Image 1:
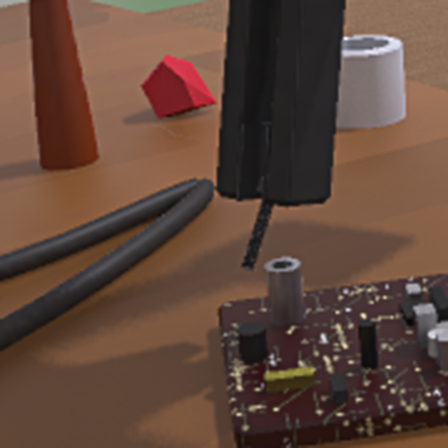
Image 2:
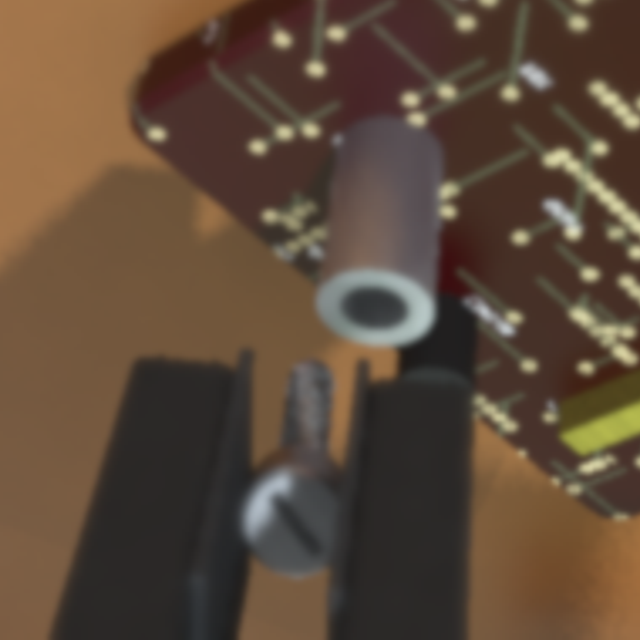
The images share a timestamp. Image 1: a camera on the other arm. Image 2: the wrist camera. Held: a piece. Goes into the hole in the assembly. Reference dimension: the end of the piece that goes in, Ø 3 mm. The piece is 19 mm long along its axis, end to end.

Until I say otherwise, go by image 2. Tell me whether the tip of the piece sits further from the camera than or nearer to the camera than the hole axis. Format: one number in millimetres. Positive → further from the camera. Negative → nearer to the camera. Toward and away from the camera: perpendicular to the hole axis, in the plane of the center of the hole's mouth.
6.8
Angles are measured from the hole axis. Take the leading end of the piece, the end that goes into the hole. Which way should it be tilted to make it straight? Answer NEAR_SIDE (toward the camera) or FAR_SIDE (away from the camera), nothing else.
NEAR_SIDE
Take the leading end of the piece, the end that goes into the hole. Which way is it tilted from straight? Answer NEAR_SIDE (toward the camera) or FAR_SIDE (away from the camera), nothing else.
FAR_SIDE
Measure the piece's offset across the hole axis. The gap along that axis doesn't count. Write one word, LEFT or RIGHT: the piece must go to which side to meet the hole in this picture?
RIGHT
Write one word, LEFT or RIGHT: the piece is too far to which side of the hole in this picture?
LEFT
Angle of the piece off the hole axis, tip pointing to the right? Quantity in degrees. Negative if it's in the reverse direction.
-1
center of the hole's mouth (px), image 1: (282, 264)
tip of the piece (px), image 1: (247, 269)
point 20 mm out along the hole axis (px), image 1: (272, 170)
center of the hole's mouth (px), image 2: (374, 308)
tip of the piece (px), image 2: (311, 381)
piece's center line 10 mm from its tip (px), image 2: (303, 452)
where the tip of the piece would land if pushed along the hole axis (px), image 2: (313, 368)
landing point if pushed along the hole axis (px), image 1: (247, 273)
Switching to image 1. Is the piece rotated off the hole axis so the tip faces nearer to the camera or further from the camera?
nearer
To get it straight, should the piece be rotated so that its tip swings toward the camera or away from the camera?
Away from the camera
